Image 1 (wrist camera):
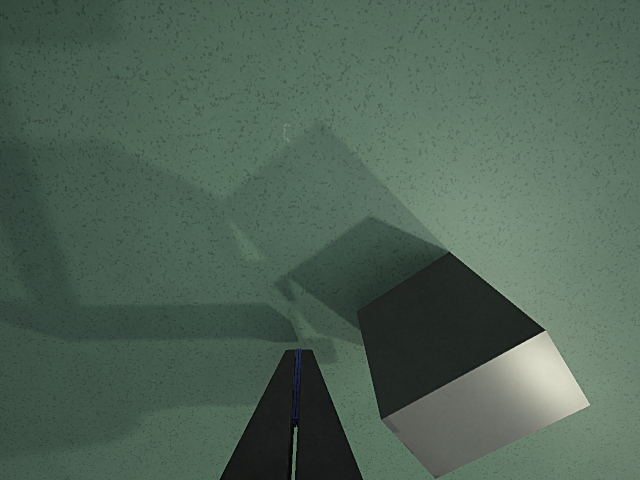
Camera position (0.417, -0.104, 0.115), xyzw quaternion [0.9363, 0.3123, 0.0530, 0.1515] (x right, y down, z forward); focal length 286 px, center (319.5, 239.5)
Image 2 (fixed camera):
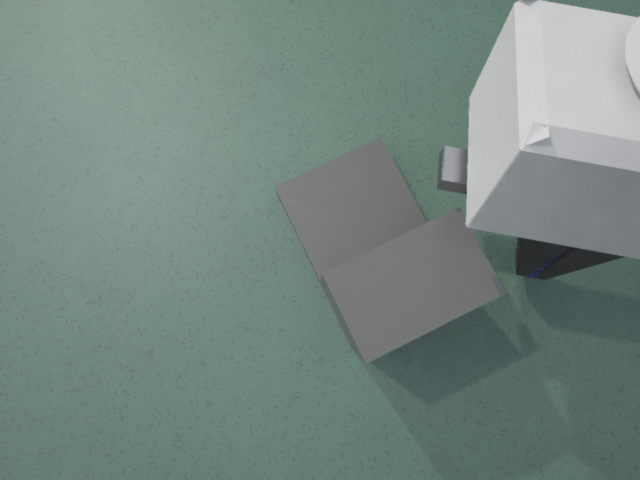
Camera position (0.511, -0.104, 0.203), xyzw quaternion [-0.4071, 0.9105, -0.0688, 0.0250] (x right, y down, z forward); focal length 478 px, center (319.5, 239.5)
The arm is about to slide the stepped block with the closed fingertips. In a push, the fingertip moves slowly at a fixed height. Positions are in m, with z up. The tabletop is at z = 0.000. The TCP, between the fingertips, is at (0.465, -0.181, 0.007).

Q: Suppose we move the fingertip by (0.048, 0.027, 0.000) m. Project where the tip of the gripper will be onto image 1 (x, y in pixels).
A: (416, 366)

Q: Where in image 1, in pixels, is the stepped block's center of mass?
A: (450, 353)

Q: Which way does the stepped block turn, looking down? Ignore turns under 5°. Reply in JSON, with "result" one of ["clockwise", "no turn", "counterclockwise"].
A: {"result": "counterclockwise"}

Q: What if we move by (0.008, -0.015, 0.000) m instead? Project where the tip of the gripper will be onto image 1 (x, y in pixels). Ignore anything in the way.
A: (295, 382)

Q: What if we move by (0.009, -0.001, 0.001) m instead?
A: (314, 366)
